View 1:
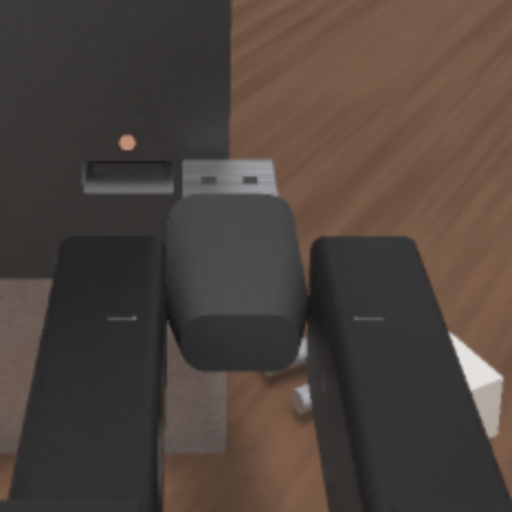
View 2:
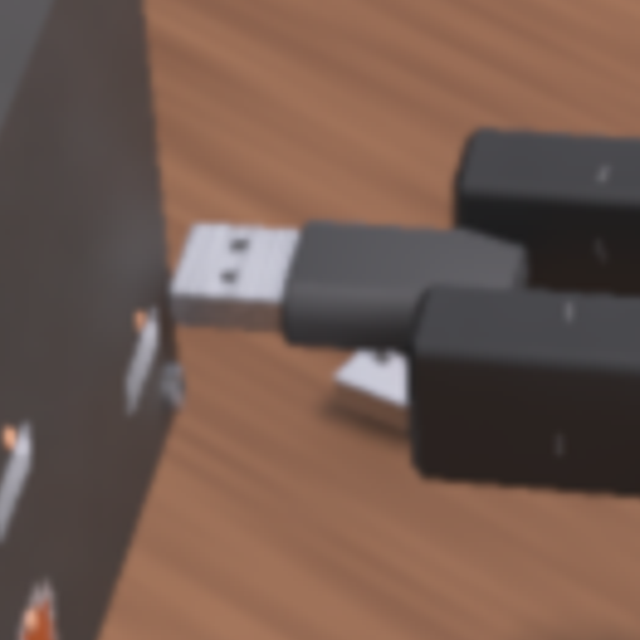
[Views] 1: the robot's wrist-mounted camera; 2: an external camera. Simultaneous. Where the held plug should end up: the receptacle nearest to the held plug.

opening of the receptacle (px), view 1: [128, 177]
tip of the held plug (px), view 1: [227, 174]
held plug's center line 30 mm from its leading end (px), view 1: [238, 313]
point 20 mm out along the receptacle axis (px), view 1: [119, 261]
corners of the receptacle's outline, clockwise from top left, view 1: [82, 161], [173, 161], [173, 192], [83, 192]
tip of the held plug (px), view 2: [181, 273]
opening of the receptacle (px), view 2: [142, 360]
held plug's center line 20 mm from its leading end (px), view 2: [371, 288]
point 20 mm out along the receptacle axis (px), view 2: [334, 376]
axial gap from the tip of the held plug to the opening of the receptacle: 1.3 mm
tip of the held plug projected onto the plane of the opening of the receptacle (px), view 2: [169, 272]
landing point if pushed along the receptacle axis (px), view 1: [227, 169]

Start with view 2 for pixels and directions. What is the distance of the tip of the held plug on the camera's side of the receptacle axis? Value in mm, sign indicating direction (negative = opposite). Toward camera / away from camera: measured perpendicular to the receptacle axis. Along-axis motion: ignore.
-9.6

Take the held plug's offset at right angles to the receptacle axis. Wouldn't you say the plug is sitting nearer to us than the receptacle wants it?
No

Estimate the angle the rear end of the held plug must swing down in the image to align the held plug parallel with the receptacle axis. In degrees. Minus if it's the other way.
0
